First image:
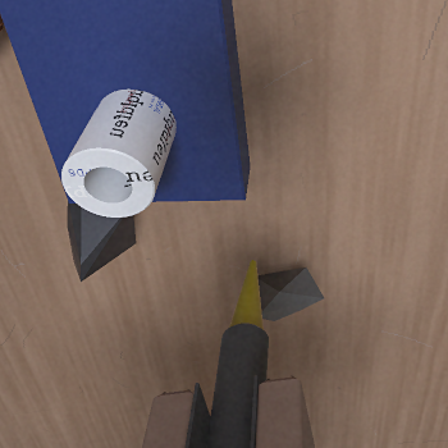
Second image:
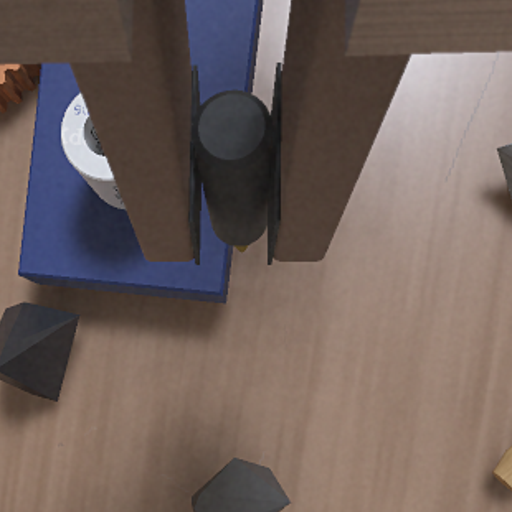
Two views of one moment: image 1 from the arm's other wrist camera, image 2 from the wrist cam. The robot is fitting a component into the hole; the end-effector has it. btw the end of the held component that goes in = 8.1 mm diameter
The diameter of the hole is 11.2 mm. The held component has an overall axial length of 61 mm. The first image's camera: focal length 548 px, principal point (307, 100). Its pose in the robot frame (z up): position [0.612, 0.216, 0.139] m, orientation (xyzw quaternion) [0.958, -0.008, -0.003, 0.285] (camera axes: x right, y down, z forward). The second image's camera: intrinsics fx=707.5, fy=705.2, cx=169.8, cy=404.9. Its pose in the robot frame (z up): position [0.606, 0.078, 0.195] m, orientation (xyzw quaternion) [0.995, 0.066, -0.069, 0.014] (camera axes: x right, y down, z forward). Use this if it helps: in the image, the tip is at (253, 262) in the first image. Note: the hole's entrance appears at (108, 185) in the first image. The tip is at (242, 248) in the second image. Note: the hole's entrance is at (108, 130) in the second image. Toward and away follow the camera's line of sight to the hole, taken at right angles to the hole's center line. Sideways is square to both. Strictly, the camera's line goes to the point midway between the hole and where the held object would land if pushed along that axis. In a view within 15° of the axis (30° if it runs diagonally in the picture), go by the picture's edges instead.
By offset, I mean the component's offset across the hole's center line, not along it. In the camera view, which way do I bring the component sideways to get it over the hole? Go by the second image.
To the left

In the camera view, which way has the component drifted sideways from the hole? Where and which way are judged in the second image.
To the right

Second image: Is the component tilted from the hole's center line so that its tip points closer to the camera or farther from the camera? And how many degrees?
2 degrees closer

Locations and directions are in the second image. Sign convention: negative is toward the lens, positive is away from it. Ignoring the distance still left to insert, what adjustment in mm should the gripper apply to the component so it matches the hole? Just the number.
37.1

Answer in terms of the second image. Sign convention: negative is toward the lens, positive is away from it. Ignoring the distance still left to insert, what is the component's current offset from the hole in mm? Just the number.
-37.1
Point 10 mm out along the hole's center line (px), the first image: (94, 216)
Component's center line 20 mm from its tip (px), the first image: (246, 331)
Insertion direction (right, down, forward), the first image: [0.00, -0.55, 0.84]
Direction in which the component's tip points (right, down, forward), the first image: [-0.01, -0.51, 0.86]
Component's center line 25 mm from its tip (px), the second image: (239, 213)
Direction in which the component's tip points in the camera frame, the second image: [0.12, 0.03, 0.99]
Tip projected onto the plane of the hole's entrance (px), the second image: (242, 251)
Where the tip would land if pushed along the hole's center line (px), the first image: (254, 251)

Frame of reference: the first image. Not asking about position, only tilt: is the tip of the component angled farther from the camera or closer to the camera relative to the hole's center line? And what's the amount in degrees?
3 degrees farther

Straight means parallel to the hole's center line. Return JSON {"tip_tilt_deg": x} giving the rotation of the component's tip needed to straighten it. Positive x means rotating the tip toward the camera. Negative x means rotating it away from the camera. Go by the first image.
{"tip_tilt_deg": 3}
